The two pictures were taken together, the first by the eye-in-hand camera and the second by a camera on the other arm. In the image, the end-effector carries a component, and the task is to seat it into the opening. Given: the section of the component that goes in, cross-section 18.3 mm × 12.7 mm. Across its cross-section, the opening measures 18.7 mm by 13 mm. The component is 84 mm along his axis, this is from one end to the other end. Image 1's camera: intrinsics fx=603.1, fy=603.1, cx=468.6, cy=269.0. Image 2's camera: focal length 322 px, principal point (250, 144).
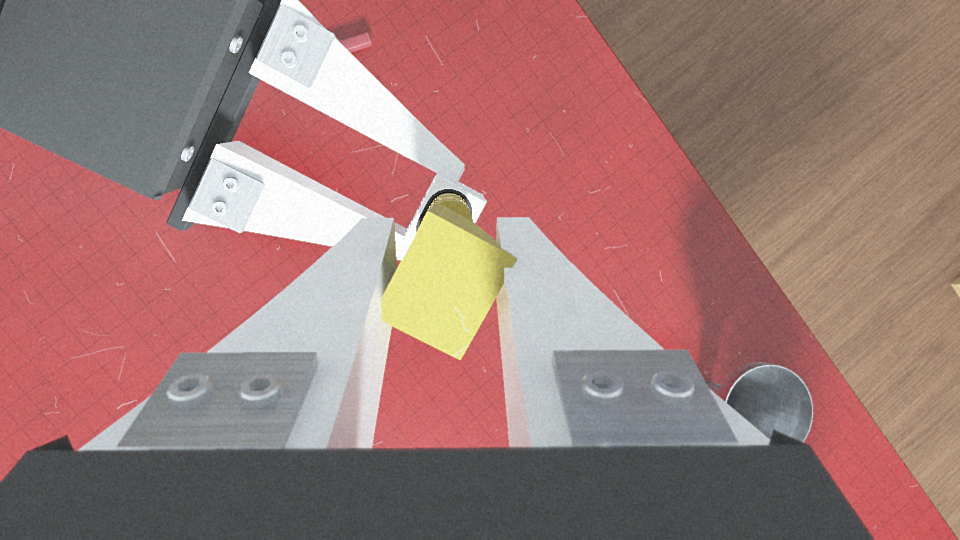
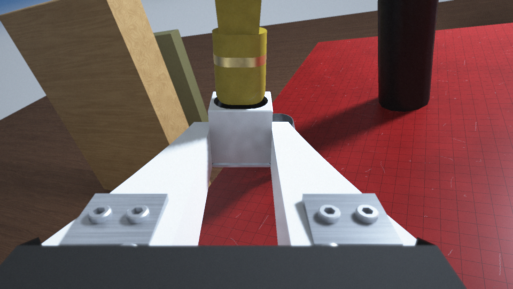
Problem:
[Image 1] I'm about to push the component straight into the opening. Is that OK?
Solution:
Yes. It's lined up and straight, so slide it straight in.
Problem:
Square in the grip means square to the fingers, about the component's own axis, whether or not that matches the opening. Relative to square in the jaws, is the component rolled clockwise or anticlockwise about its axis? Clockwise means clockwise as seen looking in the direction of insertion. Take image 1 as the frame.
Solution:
Clockwise
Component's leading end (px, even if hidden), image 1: (444, 221)
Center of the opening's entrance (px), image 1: (444, 221)
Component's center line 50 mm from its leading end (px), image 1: (444, 251)
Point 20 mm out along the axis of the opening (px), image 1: (444, 230)
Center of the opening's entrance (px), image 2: (240, 100)
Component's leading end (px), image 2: (240, 98)
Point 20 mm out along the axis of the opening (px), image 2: (240, 46)
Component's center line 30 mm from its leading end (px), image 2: (239, 13)
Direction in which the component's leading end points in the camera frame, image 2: [0.00, 0.85, 0.53]
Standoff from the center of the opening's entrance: 1 mm
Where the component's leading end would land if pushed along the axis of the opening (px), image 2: (240, 100)
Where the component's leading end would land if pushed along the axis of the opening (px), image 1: (444, 220)
